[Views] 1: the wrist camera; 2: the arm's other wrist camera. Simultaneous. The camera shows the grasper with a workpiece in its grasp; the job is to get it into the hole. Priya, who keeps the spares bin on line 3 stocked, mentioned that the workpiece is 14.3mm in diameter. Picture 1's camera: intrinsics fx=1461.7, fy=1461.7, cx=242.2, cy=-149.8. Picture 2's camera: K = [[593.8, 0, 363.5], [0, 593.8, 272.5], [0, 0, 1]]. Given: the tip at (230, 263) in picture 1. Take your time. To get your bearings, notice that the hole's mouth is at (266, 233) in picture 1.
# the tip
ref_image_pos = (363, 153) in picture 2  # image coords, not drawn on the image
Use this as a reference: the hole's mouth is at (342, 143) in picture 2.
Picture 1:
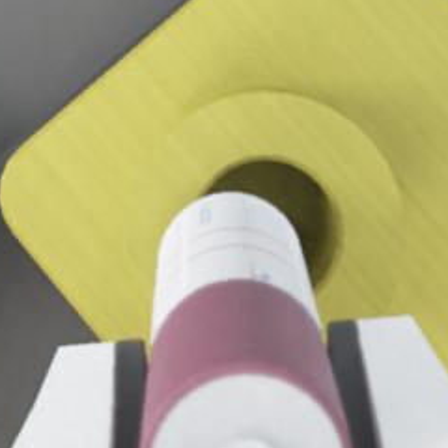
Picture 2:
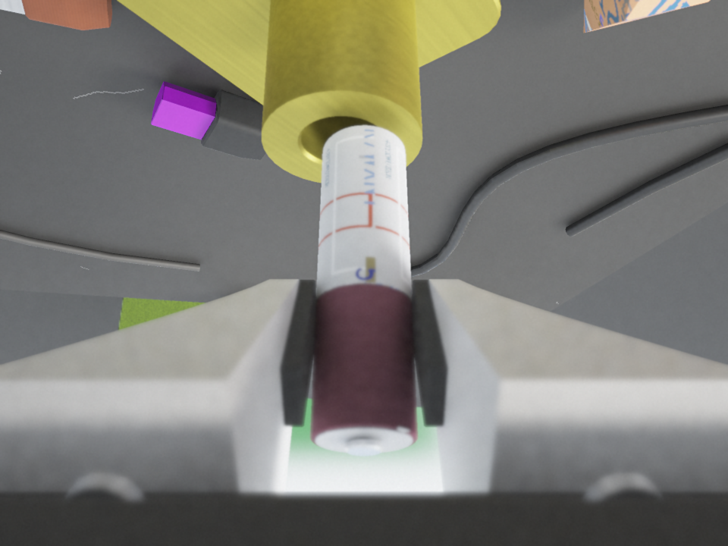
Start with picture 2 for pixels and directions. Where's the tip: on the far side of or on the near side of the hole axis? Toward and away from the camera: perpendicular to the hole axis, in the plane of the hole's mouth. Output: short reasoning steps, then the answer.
Tip at (363, 153), hole at (342, 143)
Gap along the axis ≈ 3.5 mm
Pushed straight in, it lands at (363, 136)
Its miss has a component of 7.2 px to the near side
Scale that way ≈ 3.28 px/mm
Offset = 7.2 / 3.28 = 2.2 mm
=> Near side

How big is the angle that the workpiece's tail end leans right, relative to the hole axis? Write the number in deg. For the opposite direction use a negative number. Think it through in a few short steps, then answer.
Tip at (363, 153)
50 mm back along its center line: (363, 441)
If it were straight, that would be at (367, 450)
The difference has a component of 3.9 px left
At about 7.27 px/mm, that's 3.9 / 7.27 = 0.5 mm
Its tail end leans asin(0.5 / 50) = 1° that way, so its tip points right
=> -1

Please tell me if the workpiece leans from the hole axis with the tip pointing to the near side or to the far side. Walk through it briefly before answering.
If it were straight, the workpiece would be seen about 56° from end-on
It's seen about 49° from end-on
Its tail end leans 56 - 49 = 7° to the near side, so its tip points to the far side
=> Far side
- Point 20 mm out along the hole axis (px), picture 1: (272, 261)
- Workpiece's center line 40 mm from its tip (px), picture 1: (242, 415)
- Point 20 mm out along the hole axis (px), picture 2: (341, 244)
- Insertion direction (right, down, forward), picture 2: [-0.01, -0.93, 0.38]
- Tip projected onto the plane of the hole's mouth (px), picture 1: (230, 258)
